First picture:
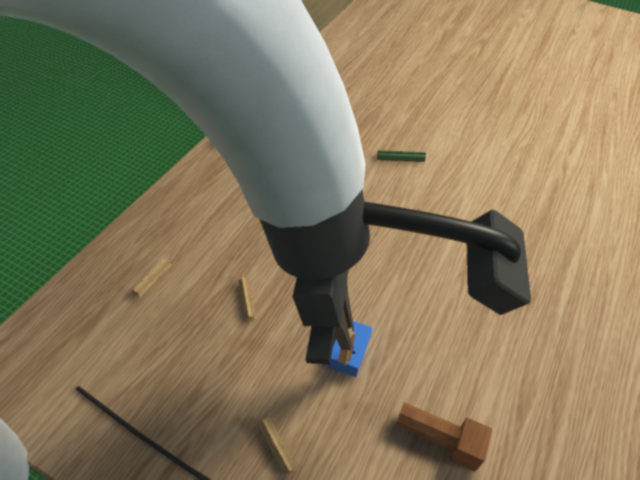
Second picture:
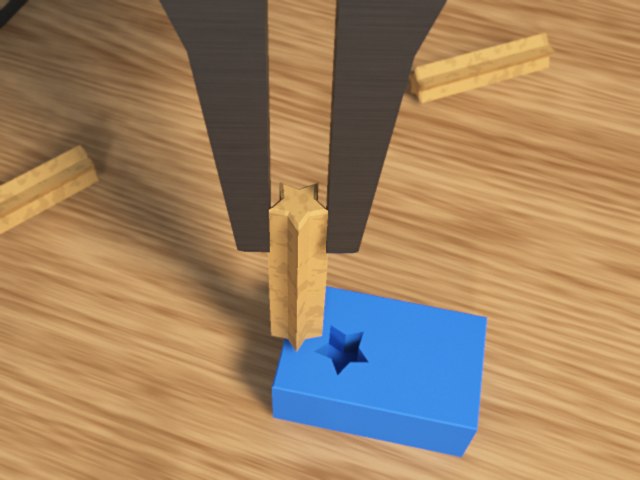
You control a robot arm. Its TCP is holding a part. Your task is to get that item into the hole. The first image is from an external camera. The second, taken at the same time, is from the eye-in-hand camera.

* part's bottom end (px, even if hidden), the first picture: (344, 360)
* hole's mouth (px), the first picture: (349, 351)
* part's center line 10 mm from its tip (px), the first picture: (344, 354)
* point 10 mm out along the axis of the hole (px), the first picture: (350, 345)
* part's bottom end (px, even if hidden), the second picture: (296, 329)
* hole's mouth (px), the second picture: (342, 349)
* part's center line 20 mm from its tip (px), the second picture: (297, 283)
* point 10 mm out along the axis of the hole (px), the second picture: (345, 327)
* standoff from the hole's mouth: 1.5 mm
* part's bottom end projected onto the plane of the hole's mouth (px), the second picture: (296, 332)
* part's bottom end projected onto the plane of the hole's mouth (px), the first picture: (343, 360)
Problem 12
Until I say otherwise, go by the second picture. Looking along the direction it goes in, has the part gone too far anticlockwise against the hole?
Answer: Yes
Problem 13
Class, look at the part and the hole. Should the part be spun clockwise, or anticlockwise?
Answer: clockwise
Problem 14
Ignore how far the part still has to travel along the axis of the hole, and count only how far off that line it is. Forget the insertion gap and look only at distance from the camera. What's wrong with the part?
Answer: Too far from the camera.
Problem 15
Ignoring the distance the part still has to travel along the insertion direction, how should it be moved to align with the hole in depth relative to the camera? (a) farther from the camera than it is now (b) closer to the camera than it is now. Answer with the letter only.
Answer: b
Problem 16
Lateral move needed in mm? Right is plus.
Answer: 10.5 mm
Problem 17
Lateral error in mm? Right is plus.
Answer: -10.5 mm
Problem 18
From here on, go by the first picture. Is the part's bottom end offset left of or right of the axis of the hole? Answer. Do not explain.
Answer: left
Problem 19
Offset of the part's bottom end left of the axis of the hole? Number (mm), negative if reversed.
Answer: 3.6
